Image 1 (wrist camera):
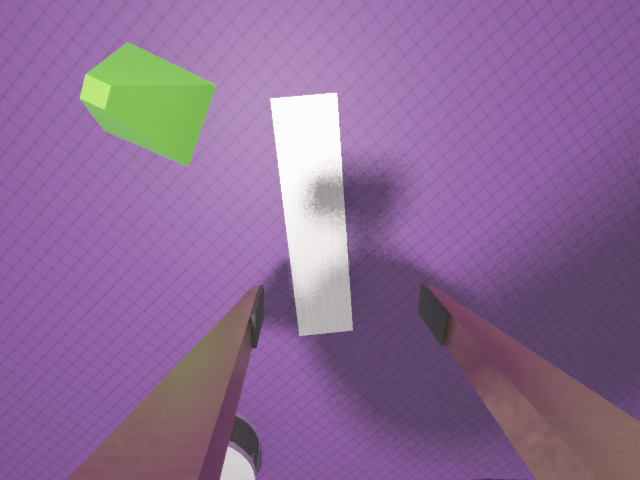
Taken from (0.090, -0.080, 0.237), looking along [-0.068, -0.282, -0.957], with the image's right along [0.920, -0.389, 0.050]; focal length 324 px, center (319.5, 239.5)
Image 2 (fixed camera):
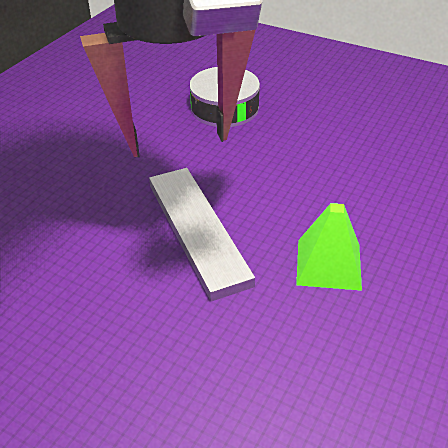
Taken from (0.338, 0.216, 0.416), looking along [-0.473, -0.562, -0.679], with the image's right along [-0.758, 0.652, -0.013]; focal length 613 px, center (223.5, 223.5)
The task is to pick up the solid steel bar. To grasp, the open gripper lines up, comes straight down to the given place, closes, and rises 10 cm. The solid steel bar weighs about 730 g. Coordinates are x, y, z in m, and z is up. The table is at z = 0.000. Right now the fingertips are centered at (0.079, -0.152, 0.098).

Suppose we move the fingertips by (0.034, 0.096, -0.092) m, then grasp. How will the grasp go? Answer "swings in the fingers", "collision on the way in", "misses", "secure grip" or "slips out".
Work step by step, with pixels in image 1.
Open fingertips: (263, 92) and (375, 95)
Their height above the table: 0.006 m
Way in: clear.
The fingers overlap it by 0.007 m from their tips.
Width at the pads: 0.042 m
Once gripped, the pads press on it head-on.
Weight: about 730 g
Center of mass: (315, 225), 0.086 m horizontally from the middle of where it's gripped
That's more twist than the pads can resist.
Answer: swings in the fingers
